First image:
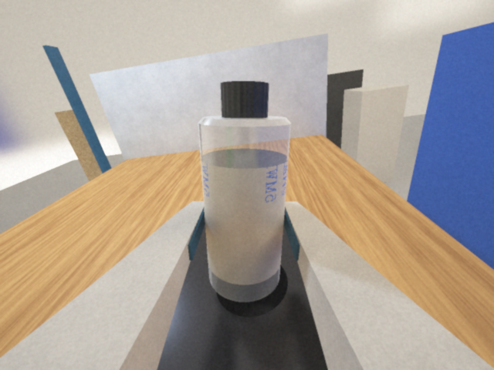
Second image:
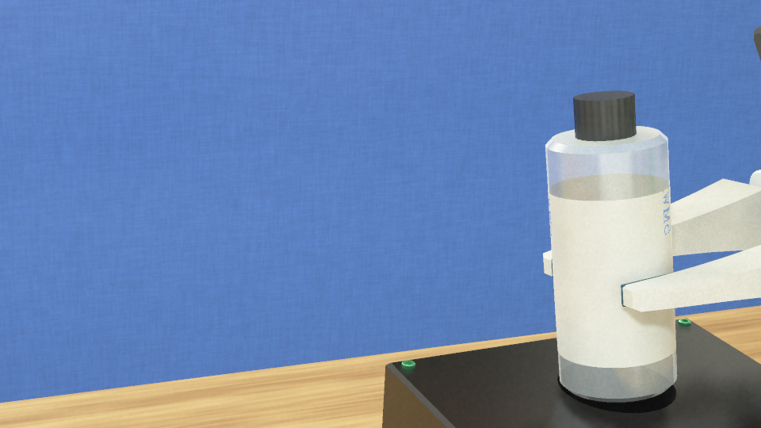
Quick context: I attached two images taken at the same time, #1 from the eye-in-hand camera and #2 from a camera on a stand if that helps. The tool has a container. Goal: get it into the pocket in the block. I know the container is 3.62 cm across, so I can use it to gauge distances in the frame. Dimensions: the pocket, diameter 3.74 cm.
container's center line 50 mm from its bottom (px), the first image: [244, 185]
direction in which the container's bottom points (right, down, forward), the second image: [0.09, 0.97, 0.23]
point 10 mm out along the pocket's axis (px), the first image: [248, 267]
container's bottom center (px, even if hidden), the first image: [244, 274]
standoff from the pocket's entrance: 2.9 mm
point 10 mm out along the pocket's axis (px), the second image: [619, 356]
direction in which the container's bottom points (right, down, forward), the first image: [-0.01, 0.94, 0.35]
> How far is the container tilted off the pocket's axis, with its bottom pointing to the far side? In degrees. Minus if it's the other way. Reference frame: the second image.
-4
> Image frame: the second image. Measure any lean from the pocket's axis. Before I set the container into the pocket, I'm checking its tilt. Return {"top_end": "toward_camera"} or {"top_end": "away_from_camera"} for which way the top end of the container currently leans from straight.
{"top_end": "away_from_camera"}
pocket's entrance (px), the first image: [251, 281]
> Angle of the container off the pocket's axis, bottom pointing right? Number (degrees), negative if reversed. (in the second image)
9
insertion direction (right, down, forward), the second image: [-0.05, 0.95, 0.32]
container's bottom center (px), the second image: [618, 382]
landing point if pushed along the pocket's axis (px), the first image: [245, 278]
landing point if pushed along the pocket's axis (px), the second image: [617, 390]
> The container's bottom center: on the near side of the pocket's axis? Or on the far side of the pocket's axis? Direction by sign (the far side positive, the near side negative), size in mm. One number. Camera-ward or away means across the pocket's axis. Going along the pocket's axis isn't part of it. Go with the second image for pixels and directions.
-3.9
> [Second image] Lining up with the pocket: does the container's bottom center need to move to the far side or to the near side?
far side
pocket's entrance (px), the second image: [616, 385]
